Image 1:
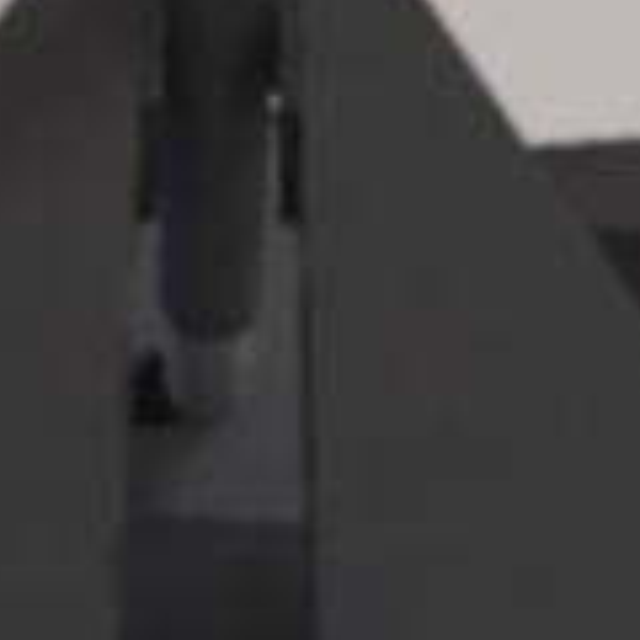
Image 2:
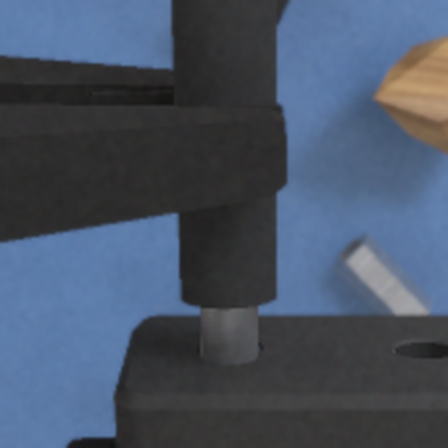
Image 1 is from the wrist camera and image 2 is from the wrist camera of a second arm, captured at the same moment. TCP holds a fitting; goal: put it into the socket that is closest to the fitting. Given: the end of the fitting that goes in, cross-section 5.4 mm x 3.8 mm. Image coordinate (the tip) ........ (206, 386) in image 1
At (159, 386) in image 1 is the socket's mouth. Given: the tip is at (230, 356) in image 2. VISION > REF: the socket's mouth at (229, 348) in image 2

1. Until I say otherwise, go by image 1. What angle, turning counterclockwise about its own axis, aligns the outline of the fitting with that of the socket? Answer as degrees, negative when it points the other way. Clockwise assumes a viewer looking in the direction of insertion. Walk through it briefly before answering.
Across its tip, its midline runs from (168, 384) to (245, 387)
Matched to the socket, that would run from (168, 382) to (244, 389)
So it's rolled about 7° counterclockwise
Final answer: -7

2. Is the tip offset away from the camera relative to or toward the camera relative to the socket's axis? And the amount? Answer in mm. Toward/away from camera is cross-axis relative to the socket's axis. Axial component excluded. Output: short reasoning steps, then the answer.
Image 1: tip at (206, 386), socket at (159, 386)
Image 2: tip at (230, 356), socket at (229, 348)
Let g be the gap along the axis, d the offset away from image 1's camera, and s the offset to the right in image 1
s ≈ 2.3 mm
In image 1 it looks 0.0 mm out along the axis: 0.77 g + 0.63 d - 0.01 s = 0.0
In image 2 it looks 0.0 mm across the axis (right is positive): 1.0 d + 0.06 s = 0.0
Solving: g = 0.1 mm, d = -0.1 mm
Final answer: 0.1 mm toward

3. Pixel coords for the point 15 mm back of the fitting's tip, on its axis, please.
(216, 132)

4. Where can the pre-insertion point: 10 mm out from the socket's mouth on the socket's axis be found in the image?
(159, 222)

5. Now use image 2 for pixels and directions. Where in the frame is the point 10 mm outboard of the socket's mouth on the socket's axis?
(227, 248)

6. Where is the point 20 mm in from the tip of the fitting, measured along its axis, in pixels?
(226, 149)

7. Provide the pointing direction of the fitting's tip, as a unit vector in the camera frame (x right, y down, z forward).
[-0.01, 0.89, 0.45]

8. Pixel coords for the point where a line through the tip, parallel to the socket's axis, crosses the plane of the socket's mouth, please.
(230, 358)

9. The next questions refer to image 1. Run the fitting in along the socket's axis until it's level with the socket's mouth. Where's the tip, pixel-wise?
(206, 389)
